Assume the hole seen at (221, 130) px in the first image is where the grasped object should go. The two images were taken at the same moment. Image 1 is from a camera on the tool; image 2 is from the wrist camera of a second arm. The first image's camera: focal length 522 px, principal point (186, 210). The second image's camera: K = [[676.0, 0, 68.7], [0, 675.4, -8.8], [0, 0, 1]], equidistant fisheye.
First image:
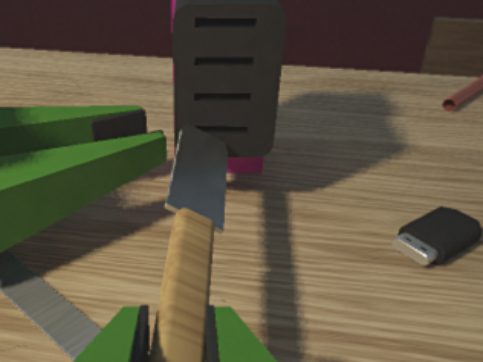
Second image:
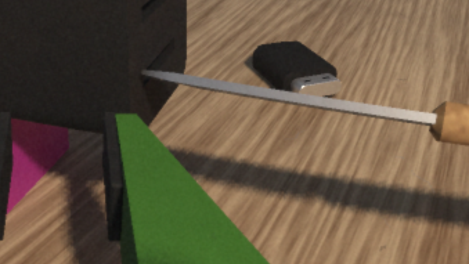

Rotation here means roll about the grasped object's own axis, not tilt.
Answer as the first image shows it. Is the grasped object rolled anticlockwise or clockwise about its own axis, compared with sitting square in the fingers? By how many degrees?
Clockwise, 28 degrees

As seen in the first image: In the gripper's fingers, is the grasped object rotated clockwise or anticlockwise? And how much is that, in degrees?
Clockwise, 28 degrees
